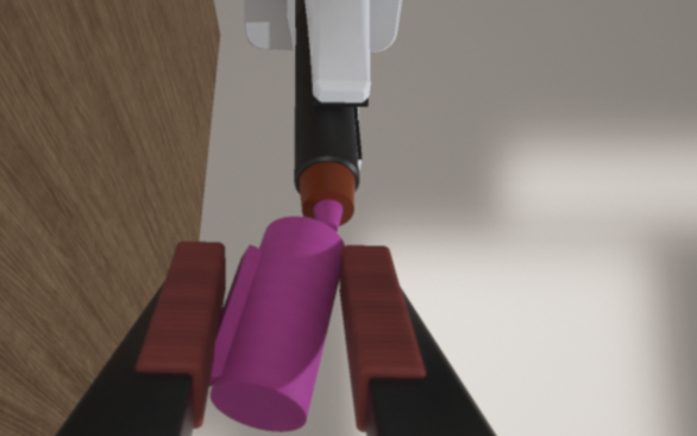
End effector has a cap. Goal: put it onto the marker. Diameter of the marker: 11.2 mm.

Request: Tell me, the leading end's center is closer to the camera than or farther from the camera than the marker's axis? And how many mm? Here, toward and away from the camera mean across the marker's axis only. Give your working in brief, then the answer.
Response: Leading end at (304, 243), marker at (328, 229)
Gap along the axis ≈ 2.5 mm
Pushed straight on, it lands at (304, 233)
Its miss has a component of 3.9 px farther from the camera
Scale that way ≈ 3.7 px/mm
Offset = 3.9 / 3.7 = 1.1 mm
=> 1.1 mm farther
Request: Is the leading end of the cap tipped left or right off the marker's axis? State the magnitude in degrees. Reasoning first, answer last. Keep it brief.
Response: Leading end at (304, 243)
30 mm back along its center line: (263, 388)
If it were straight, that would be at (305, 386)
The difference has a component of 42.9 px left
At about 6.4 px/mm, that's 42.9 / 6.4 = 6.7 mm
Its tail end leans asin(6.7 / 30) = 13° that way, so its leading end points right
=> 13° right
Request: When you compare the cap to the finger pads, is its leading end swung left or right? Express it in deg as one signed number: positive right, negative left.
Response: 13
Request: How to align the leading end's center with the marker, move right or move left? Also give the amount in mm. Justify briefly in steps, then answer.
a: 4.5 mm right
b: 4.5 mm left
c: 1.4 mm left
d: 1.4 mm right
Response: Leading end at (304, 243), marker at (328, 229)
Gap along the axis ≈ 2.5 mm
Pushed straight on, it lands at (304, 233)
Its miss has a component of 24.1 px left
Scale that way ≈ 5.36 px/mm
Offset = 24.1 / 5.36 = 4.5 mm
=> a
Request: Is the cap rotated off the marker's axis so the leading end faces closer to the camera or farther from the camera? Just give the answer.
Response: closer
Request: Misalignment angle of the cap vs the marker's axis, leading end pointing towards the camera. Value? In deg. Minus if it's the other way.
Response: 3
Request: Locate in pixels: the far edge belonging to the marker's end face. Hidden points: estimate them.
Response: (328, 235)
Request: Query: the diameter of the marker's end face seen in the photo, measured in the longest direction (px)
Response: 18
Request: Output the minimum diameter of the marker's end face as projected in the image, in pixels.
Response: 12
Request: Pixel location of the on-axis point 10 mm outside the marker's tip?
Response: (330, 270)
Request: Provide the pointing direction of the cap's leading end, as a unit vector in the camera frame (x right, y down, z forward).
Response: [0.23, -0.73, 0.64]
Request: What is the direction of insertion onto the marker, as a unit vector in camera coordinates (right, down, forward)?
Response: [0.01, -0.70, 0.71]
